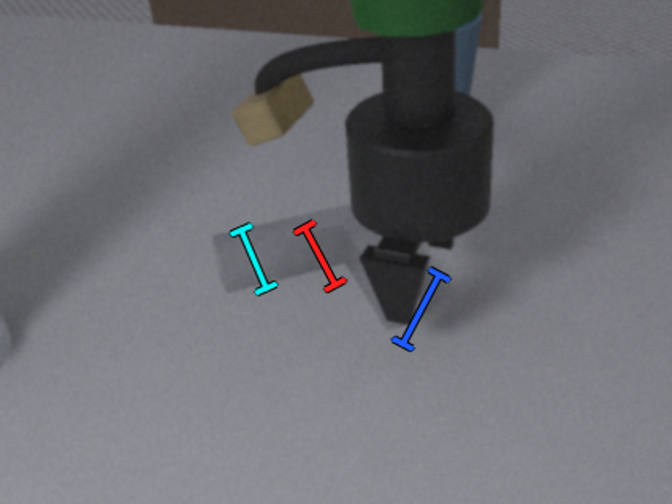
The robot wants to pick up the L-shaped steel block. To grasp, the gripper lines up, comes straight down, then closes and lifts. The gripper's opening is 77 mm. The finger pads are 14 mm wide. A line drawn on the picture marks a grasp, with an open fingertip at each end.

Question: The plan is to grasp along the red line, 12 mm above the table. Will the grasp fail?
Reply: No
